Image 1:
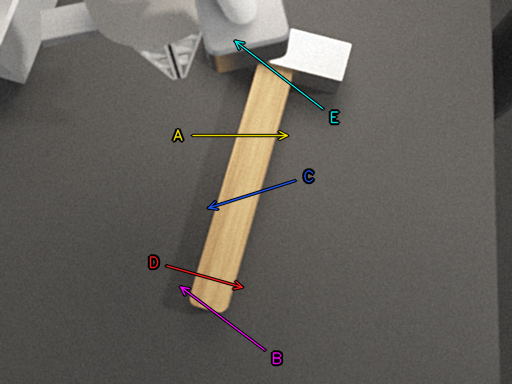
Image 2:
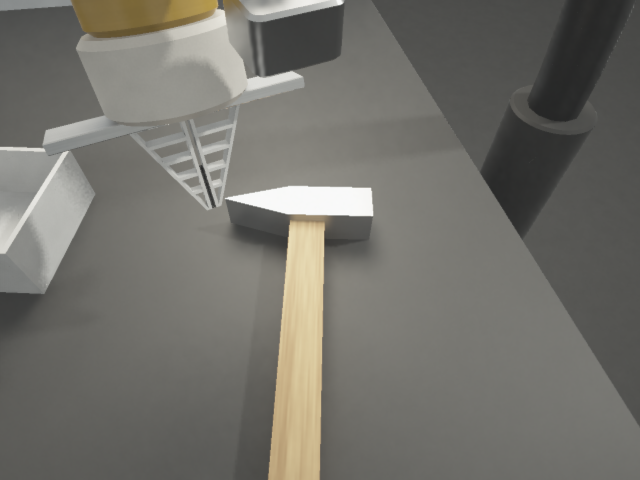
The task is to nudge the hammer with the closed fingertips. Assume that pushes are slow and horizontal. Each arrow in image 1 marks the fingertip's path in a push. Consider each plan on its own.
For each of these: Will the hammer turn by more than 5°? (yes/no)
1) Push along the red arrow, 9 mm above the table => yes
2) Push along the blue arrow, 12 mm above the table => yes
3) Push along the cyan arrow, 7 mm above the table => yes
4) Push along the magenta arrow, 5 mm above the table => yes
